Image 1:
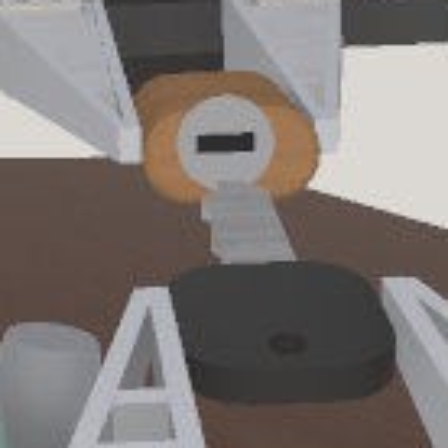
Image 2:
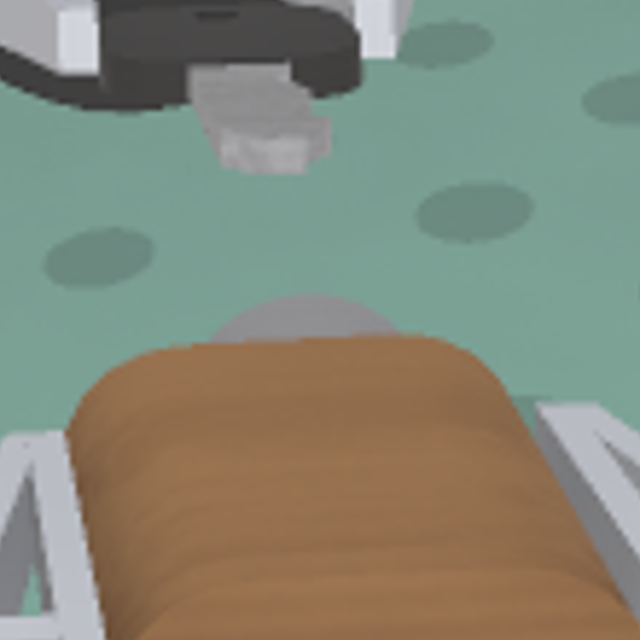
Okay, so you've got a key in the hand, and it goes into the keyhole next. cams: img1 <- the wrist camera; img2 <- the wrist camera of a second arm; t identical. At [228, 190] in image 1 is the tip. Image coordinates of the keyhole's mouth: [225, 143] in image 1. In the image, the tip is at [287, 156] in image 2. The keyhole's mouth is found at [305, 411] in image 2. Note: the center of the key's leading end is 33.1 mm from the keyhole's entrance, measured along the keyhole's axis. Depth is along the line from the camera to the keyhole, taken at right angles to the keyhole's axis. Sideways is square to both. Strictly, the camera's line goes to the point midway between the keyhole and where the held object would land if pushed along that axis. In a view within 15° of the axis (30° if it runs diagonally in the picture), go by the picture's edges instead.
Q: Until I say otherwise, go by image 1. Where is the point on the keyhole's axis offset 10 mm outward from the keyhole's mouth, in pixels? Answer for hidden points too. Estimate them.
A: [236, 161]
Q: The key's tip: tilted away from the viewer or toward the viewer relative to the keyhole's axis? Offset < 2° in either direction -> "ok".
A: Toward
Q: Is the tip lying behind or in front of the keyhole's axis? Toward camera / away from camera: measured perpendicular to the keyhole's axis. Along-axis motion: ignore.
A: In front
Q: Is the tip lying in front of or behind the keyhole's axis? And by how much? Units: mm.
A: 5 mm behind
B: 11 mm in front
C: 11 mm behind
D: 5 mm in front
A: D
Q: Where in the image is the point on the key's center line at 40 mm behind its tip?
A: [285, 353]
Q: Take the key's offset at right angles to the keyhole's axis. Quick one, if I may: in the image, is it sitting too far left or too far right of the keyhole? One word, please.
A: left
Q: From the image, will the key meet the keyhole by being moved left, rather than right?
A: No
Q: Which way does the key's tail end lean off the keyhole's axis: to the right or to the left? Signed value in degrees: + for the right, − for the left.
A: -4
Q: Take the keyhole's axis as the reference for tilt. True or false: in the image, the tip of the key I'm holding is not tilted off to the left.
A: True
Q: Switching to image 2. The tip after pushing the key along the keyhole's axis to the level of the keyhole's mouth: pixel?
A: [384, 361]
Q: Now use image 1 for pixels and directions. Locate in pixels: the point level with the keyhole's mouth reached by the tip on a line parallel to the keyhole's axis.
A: [194, 125]
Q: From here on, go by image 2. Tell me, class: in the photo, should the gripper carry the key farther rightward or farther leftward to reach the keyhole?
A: It should carry it farther leftward.
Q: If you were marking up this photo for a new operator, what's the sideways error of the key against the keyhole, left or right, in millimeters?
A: Right, 5 mm
